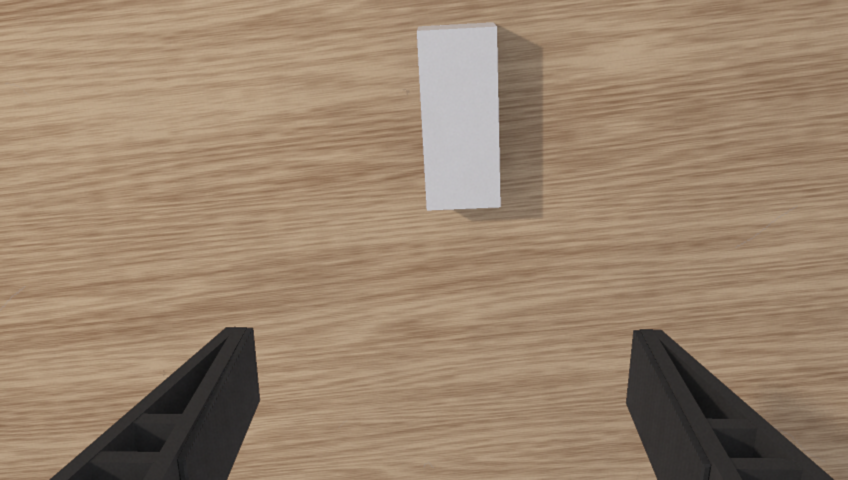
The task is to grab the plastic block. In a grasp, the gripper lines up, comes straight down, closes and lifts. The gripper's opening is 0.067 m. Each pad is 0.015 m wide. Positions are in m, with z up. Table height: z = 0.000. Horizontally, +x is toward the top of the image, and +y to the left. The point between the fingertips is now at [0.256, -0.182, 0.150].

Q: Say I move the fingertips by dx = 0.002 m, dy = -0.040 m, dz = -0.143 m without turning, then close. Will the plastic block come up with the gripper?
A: No.
